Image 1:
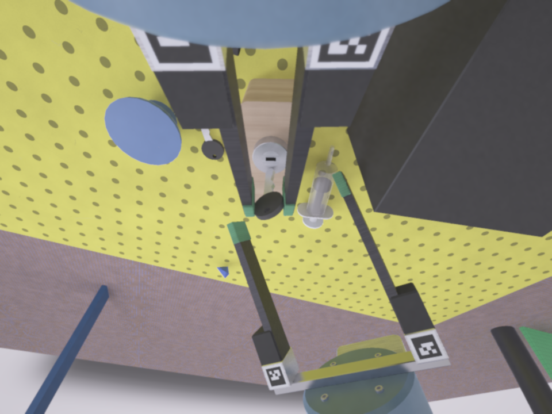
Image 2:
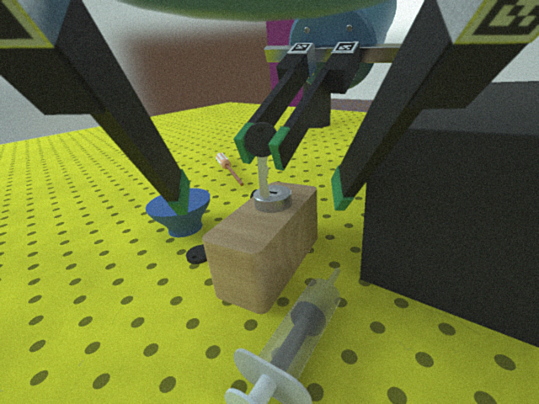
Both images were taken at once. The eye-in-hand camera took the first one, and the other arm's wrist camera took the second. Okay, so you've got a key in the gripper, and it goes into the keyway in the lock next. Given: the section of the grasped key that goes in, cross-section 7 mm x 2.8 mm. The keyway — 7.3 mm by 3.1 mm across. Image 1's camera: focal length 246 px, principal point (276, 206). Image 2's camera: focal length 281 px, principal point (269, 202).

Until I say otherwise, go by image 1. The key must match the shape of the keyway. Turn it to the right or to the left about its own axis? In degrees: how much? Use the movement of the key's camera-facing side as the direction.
Can't tell exactly from this view: somewhere between 9° right and 37° right. A closer look or another angle would help.
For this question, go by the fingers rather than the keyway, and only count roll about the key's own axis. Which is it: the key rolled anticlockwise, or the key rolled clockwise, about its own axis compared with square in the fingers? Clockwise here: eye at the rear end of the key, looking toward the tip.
Anticlockwise
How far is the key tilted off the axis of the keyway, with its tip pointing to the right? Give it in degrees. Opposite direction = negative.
-1
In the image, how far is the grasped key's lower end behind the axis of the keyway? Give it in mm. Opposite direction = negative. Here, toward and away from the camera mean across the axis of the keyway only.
9.1
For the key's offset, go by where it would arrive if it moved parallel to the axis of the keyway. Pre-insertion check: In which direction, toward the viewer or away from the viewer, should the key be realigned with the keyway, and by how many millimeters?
Toward the viewer, 9.1 mm
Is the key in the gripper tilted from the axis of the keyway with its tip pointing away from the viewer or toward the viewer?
Away
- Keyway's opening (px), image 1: (270, 159)
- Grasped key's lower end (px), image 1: (270, 169)
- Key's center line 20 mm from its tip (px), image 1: (269, 187)
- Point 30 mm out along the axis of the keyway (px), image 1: (267, 186)
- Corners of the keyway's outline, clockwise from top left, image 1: (265, 157), (276, 157), (276, 161), (265, 160)
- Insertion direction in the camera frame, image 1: [0.05, -0.70, 0.71]
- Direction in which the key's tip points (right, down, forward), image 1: [0.02, -0.68, 0.73]
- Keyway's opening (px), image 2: (272, 192)
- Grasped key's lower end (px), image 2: (265, 197)
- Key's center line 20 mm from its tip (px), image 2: (263, 169)
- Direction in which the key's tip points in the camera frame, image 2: [0.06, 0.90, 0.44]
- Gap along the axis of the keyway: 0.2 mm
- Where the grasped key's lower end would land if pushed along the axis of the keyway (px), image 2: (265, 198)
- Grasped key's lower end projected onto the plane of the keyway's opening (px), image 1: (270, 169)
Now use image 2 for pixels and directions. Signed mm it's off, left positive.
4.8 mm
